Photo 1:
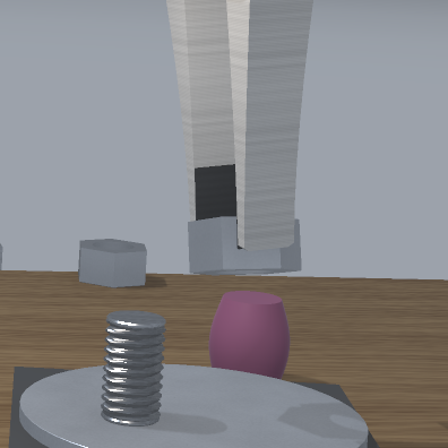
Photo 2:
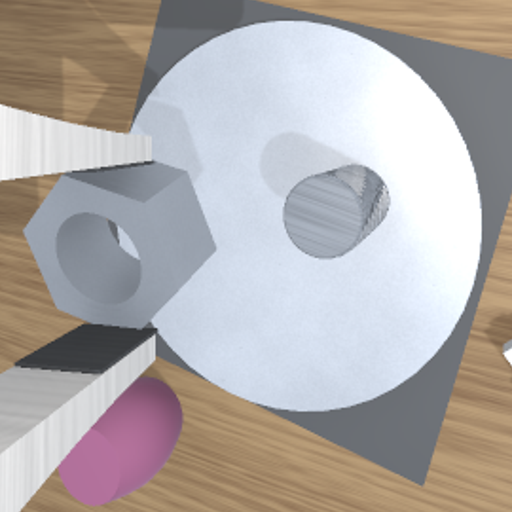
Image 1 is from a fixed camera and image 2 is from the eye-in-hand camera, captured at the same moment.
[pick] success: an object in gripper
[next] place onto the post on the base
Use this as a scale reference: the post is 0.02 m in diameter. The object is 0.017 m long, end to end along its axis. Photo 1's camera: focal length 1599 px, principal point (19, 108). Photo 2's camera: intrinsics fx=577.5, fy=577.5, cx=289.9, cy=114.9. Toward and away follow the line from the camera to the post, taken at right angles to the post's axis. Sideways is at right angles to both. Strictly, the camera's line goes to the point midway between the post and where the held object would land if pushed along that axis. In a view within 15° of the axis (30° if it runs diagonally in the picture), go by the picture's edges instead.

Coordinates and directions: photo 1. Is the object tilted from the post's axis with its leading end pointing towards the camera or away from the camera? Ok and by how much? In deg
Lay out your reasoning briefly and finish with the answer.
If it were straight, the object would be seen about 78° from end-on
It's seen about 93° from end-on
Its back end leans 93 - 78 = 15° away from the camera, so its leading end points towards the camera
Answer: towards, 15°
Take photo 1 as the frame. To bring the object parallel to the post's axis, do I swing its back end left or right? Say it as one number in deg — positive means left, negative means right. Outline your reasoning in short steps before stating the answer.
Leading end at (245, 272)
10 mm back along its center line: (244, 241)
If it were straight, that would be at (247, 242)
The difference has a component of 3.2 px left
At about 3.06 px/mm, that's 3.2 / 3.06 = 1.0 mm
Its back end leans asin(1.0 / 10) = 6° that way, so its leading end points right
Answer: -6
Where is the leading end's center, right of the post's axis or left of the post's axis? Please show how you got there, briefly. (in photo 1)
Leading end at (245, 272), post at (136, 317)
Gap along the axis ≈ 14.5 mm
Pushed straight on, it lands at (242, 314)
Its miss has a component of 105.9 px right
Scale that way ≈ 3.07 px/mm
Offset = 105.9 / 3.07 = 34.5 mm
Answer: right
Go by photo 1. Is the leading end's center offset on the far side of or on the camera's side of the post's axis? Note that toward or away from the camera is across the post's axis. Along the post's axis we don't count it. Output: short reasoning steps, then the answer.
Photo 1: leading end at (245, 272), post at (136, 317)
Photo 2: leading end at (144, 222), post at (321, 217)
Let g be the gap along the axis, d the offset away from photo 1's camera, and s the offset to the right in photo 1
s ≈ 34.5 mm
In photo 1 it looks 17.3 mm out along the axis: 0.97 g + 0.23 d - 0.01 s = 17.3
In photo 2 it looks 36.1 mm out along the axis: 0.33 g + 0.74 d + 0.59 s = 36.1
Solving: g = 14.7 mm, d = 14.7 mm
Answer: far side
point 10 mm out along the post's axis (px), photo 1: (138, 286)
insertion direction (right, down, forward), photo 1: [-0.05, 0.99, 0.11]
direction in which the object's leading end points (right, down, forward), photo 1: [0.02, 0.99, -0.16]
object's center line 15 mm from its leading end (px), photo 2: (103, 254)
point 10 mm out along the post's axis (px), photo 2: (307, 224)
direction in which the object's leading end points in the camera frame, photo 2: [0.33, -0.27, 0.91]
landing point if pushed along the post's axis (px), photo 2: (178, 213)
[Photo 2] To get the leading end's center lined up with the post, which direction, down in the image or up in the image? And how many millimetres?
down, 12.6 mm
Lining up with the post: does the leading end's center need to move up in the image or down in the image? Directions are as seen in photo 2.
down
